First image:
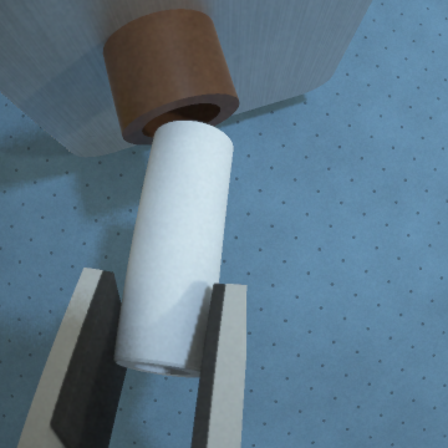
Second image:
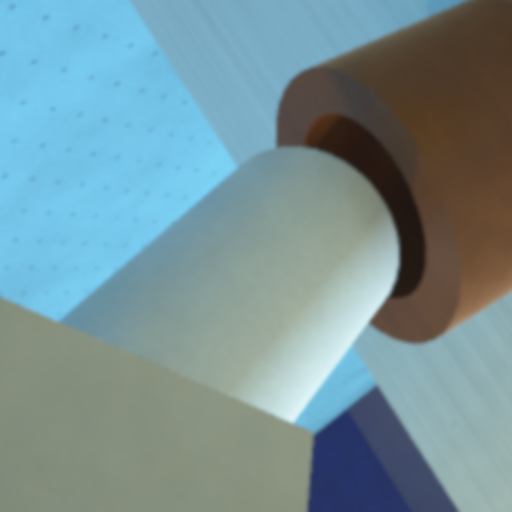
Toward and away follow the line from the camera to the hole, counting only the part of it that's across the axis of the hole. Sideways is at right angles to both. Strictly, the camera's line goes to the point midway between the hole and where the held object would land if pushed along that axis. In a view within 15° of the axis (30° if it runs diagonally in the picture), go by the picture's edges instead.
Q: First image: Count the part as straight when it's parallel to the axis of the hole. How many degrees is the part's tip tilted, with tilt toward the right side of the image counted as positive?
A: 23°

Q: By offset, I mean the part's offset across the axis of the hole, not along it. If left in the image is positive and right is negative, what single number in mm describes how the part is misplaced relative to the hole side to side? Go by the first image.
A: -1 mm

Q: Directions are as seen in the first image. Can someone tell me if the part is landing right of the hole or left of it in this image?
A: It's landing right of it.

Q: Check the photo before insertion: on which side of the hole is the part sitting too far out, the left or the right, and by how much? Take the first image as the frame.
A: The right, 1 mm

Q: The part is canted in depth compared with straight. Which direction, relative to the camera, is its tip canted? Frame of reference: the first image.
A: Away from the camera

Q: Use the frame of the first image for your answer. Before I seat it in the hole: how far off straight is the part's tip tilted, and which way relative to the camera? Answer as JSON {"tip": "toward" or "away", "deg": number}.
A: {"tip": "away", "deg": 20}
